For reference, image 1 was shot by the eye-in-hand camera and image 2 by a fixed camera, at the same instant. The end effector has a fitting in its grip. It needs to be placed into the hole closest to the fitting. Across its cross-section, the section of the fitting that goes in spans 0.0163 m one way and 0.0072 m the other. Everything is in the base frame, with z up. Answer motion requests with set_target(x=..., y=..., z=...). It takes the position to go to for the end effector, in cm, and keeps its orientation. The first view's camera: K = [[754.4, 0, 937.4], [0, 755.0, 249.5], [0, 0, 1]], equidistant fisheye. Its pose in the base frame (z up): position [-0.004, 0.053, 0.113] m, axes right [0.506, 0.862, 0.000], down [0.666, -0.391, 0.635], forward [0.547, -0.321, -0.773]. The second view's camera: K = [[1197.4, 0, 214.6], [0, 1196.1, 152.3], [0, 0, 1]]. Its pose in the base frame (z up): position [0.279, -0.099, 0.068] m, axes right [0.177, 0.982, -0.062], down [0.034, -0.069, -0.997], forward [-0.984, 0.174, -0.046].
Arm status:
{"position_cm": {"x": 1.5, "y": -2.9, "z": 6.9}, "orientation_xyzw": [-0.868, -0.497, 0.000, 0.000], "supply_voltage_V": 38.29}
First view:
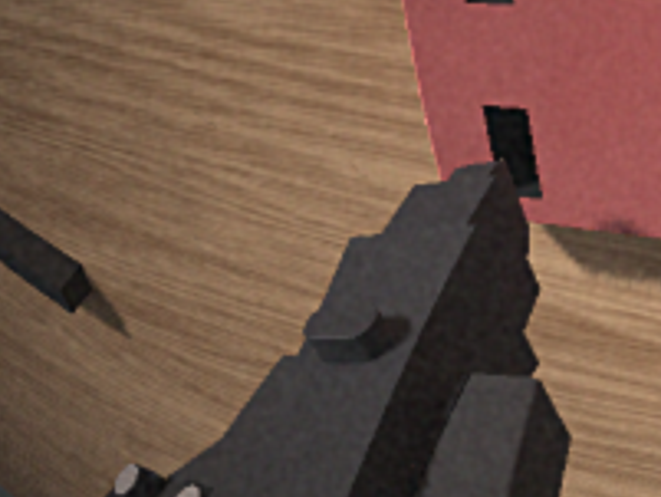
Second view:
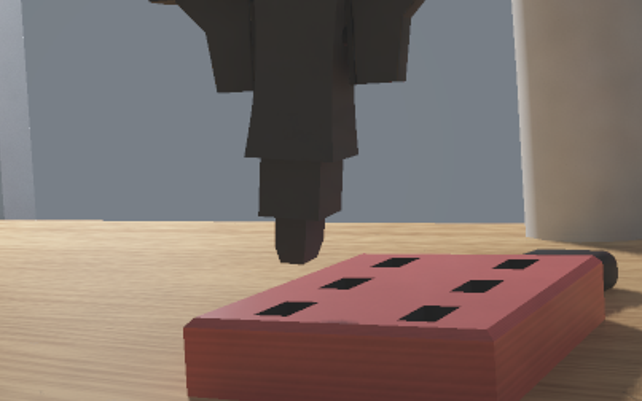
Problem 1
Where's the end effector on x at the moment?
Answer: 1.5 cm

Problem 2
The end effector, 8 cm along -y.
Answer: set_target(x=1.5, y=-10.9, z=6.9)
